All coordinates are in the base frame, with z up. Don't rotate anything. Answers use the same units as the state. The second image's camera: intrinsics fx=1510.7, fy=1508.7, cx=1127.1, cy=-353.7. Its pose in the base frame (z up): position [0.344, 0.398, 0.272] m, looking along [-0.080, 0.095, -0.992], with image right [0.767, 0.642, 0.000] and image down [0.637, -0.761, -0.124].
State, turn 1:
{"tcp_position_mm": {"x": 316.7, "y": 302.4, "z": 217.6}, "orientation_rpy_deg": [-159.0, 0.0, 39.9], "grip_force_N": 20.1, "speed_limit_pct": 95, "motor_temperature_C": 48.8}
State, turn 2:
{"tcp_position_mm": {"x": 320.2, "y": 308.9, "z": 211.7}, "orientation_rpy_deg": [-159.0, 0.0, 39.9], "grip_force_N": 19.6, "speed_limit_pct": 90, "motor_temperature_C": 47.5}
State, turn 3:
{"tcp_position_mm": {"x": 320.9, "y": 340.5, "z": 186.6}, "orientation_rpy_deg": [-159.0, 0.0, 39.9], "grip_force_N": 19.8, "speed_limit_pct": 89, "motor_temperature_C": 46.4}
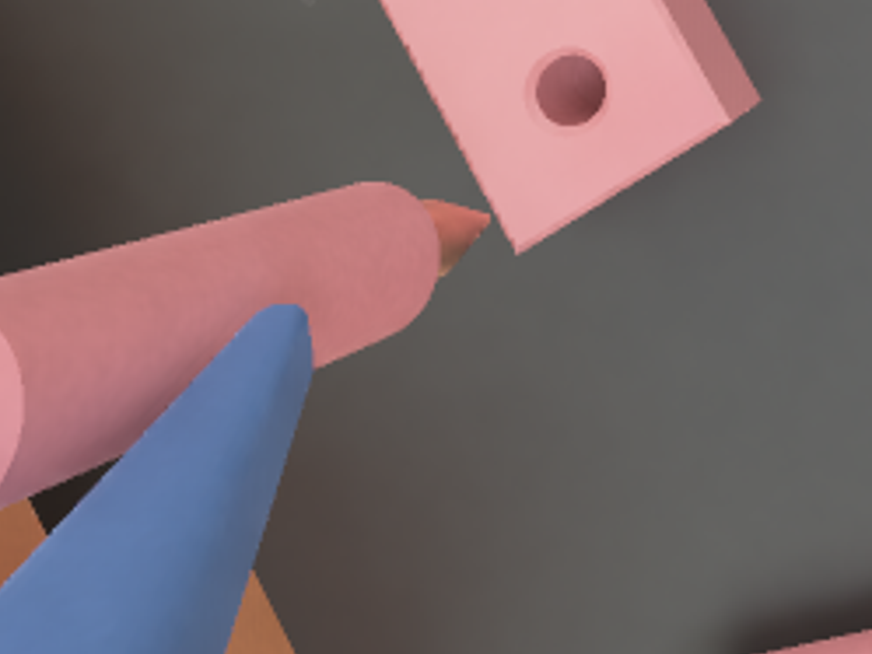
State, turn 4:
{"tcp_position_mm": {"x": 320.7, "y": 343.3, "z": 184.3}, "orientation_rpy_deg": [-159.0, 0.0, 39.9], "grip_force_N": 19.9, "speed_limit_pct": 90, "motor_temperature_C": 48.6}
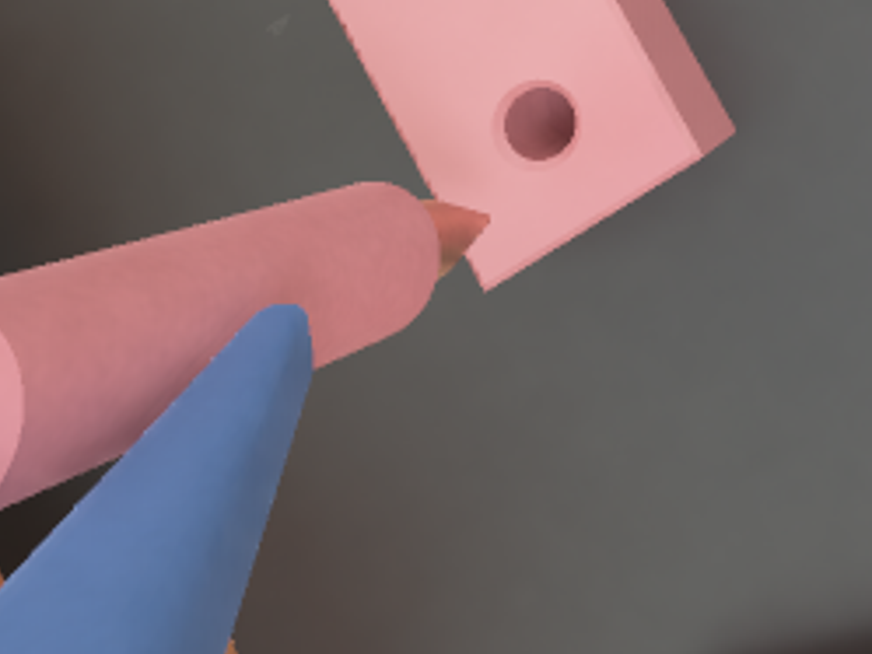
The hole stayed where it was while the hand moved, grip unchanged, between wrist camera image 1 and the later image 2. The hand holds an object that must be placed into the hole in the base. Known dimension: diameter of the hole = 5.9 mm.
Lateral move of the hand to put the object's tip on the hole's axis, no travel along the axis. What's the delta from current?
{"x": -3.0, "y": 5.0, "z": 0.0}

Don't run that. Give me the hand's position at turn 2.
{"x": 320.2, "y": 308.9, "z": 211.7}
